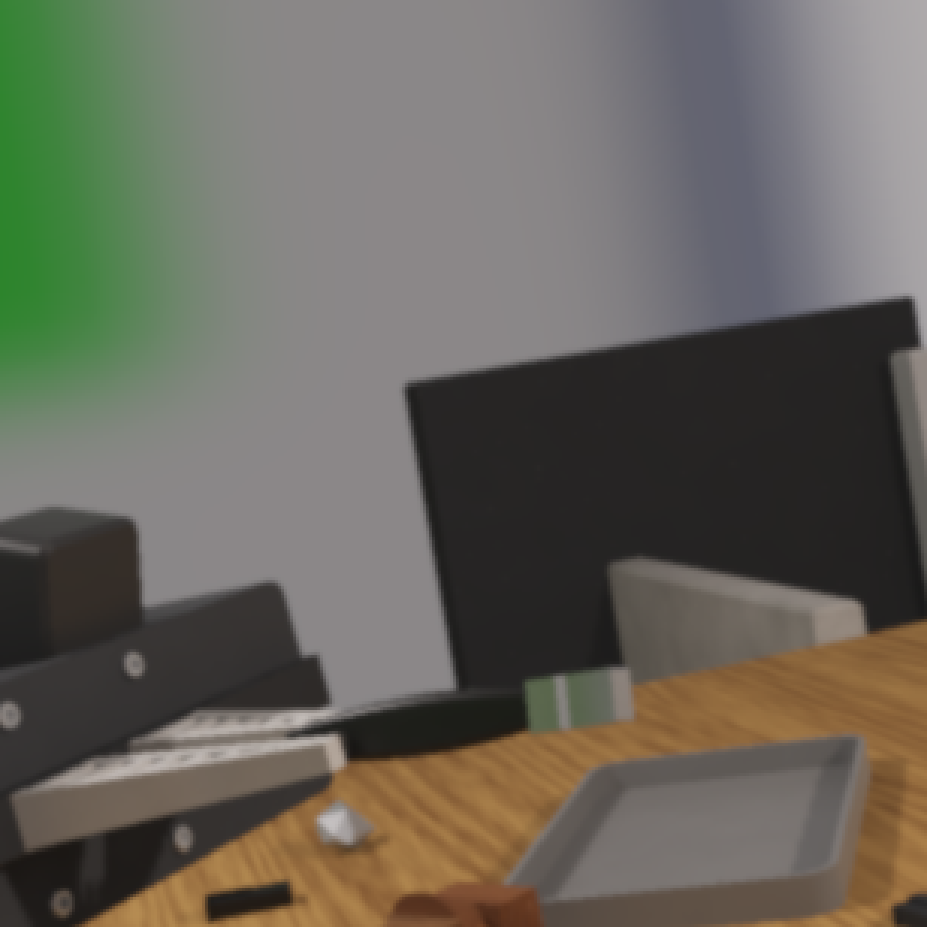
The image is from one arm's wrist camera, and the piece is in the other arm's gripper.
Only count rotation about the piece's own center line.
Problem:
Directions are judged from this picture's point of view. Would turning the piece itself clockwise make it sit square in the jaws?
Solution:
no

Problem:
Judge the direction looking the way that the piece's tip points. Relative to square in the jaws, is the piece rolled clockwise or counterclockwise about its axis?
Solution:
counterclockwise

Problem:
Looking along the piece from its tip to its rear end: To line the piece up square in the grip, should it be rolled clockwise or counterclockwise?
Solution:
counterclockwise
